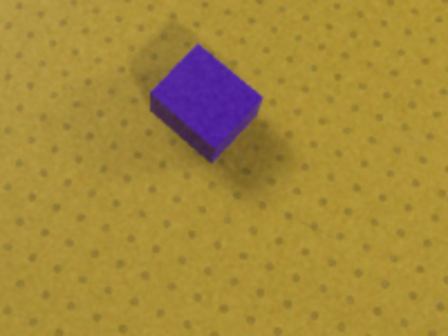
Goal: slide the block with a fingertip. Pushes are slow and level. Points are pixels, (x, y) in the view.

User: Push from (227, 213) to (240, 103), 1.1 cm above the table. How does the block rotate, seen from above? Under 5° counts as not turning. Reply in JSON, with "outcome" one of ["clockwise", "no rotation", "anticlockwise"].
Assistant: {"outcome": "anticlockwise"}
